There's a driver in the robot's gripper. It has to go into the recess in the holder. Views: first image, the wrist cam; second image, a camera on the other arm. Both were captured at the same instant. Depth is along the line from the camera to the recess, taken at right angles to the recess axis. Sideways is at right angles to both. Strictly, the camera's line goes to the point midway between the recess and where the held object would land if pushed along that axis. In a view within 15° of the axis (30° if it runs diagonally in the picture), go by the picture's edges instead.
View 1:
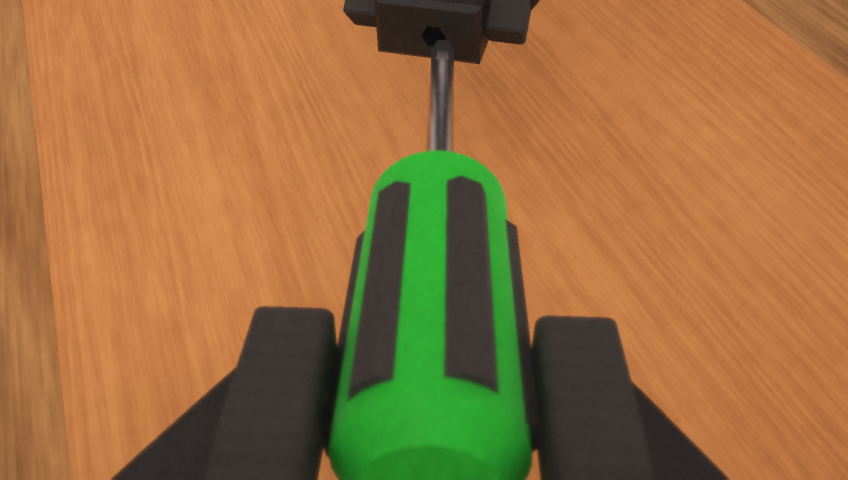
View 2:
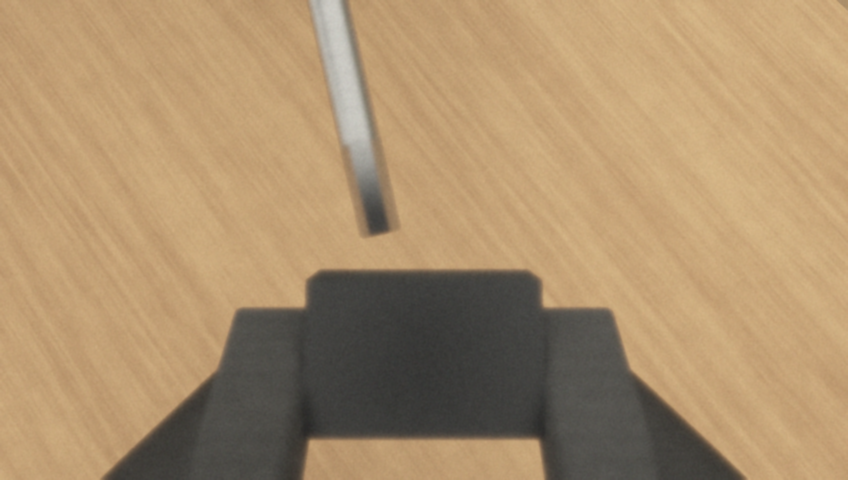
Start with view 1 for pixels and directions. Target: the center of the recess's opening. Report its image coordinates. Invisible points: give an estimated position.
(433, 36)
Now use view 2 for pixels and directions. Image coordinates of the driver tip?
(381, 234)
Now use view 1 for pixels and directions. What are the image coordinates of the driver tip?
(442, 48)
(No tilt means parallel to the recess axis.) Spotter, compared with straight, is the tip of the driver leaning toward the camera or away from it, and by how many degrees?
Away from the camera, 13°
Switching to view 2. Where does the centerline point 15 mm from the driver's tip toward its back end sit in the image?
(350, 98)
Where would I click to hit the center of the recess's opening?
(409, 275)
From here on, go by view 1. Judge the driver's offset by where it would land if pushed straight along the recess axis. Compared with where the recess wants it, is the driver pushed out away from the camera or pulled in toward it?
Pulled in
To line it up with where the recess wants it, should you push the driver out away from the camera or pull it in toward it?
Push out
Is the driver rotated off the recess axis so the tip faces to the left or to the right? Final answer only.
left
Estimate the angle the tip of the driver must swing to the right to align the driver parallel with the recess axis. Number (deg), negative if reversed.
9
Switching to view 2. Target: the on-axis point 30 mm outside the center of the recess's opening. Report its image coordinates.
(410, 11)
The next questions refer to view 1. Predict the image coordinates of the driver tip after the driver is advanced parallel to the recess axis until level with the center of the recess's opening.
(447, 37)
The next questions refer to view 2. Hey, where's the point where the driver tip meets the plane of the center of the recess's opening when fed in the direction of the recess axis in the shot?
(380, 275)
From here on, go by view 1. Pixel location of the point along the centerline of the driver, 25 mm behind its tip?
(441, 105)
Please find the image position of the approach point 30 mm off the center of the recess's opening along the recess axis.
(392, 121)
